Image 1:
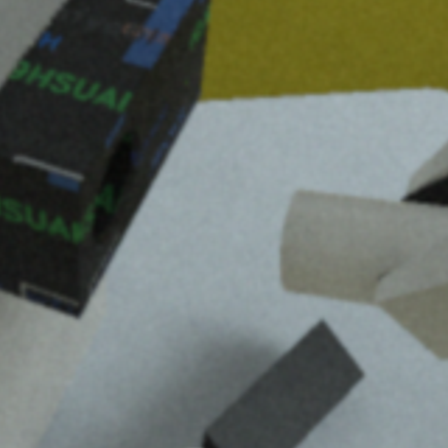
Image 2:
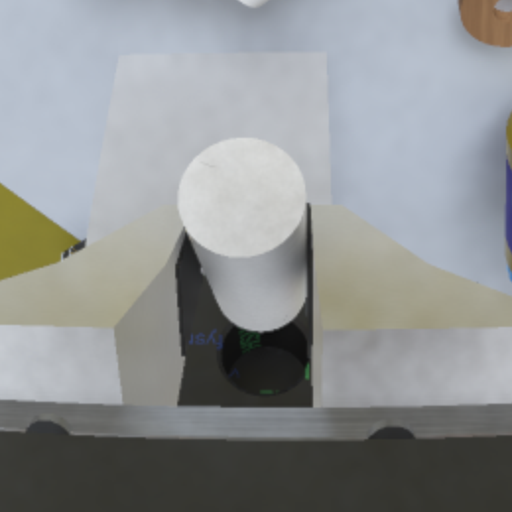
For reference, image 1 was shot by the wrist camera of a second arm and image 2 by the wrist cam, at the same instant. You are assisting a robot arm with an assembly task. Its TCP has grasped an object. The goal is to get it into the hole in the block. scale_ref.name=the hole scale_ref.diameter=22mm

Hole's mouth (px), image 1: (116, 186)
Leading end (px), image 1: (293, 240)
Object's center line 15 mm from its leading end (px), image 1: (375, 252)
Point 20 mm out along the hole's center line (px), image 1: (212, 217)
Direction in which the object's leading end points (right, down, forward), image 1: [-0.91, -0.10, 0.41]
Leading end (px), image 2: (261, 286)
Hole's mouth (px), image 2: (264, 351)
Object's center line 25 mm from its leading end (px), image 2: (252, 248)
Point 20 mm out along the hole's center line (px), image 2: (262, 314)
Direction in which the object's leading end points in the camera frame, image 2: [0.02, 0.35, 0.94]
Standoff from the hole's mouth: 35.9 mm
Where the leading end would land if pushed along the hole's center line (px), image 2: (266, 355)
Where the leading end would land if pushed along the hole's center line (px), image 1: (116, 183)

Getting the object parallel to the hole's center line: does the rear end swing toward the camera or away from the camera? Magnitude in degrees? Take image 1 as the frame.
Away, 9°

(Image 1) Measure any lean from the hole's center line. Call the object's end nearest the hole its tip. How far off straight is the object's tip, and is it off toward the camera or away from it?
9°, away from the camera

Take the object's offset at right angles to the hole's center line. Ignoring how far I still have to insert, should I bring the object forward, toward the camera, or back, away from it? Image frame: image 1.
I should bring it back.

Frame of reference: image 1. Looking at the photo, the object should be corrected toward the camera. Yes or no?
No

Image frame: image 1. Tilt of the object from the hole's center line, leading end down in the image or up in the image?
Down

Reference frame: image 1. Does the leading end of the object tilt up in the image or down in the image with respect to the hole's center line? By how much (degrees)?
Down, 10°

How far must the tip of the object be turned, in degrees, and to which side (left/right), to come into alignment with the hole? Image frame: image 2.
2 degrees, left
